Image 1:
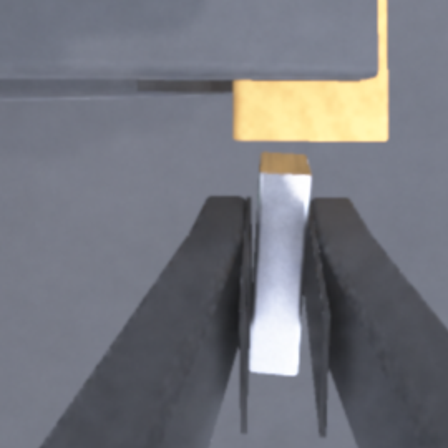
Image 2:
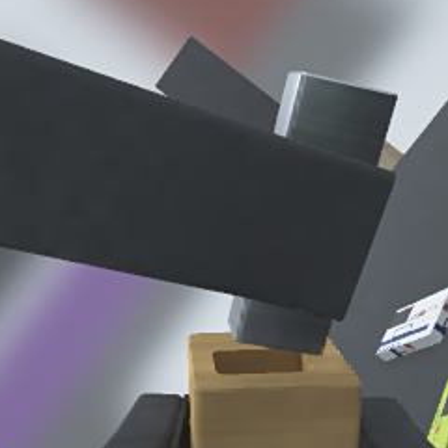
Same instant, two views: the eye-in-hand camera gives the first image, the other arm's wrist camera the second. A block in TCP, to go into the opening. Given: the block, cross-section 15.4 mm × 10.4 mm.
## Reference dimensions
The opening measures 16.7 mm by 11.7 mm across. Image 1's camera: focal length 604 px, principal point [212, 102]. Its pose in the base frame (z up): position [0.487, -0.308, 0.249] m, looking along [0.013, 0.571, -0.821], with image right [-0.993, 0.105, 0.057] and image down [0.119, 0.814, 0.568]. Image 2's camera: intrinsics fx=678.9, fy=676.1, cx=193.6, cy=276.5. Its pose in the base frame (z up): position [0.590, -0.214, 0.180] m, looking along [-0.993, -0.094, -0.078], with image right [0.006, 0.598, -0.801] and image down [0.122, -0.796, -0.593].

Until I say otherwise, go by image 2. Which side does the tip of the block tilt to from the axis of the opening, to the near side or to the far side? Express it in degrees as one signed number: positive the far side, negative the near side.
1

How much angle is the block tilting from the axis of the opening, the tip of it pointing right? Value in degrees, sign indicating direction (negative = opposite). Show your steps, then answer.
Tip at [273, 338]
30 mm back along its center line: [319, 167]
If it were straight, that would be at [275, 162]
The difference has a component of 44.2 px right
At about 6.3 px/mm, that's 44.2 / 6.3 = 7.0 mm
Its back end leans asin(7.0 / 30) = 13° that way, so its tip points left
So: -13

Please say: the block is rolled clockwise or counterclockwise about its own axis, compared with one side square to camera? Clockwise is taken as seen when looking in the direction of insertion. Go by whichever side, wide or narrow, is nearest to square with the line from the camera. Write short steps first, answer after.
Across its tip, its midline runs from [229, 330] to [316, 346]
Square to the camera, that would run from [229, 326] to [317, 350]
So it's rolled about 16° counterclockwise
So: Counterclockwise

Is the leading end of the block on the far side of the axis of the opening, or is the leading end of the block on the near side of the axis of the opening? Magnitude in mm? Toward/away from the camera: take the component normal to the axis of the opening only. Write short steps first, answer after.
Image 2: tip at [273, 338], opening at [261, 360]
Image 1: tip at [284, 162], opening at [293, 139]
Let g be the gap along the axis, d the offset away from image 2's camera, and s the offset to the right in image 2
s ≈ 2.1 mm
In image 2 it looks 3.8 mm out along the axis: 0.93 g + 0.36 d = 3.8
In image 1 it looks -1.9 mm across the axis (right is positive): 0.97 d - 0.23 s = -1.9
Solving: g = 4.7 mm, d = -1.5 mm
So: Near side, 1.5 mm
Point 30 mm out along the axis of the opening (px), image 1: [294, 288]
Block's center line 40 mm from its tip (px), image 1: [273, 338]
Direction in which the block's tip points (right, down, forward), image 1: [0.04, -0.98, -0.18]
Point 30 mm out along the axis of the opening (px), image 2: [262, 190]
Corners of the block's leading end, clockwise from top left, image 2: [226, 319], [309, 334], [323, 358], [233, 342]
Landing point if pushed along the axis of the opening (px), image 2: [273, 363]
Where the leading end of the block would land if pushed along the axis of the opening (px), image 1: [284, 139]

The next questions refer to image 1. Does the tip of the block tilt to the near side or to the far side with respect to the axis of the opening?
Near side

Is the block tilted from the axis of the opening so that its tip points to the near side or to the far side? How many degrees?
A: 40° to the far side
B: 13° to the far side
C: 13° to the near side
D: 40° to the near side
C
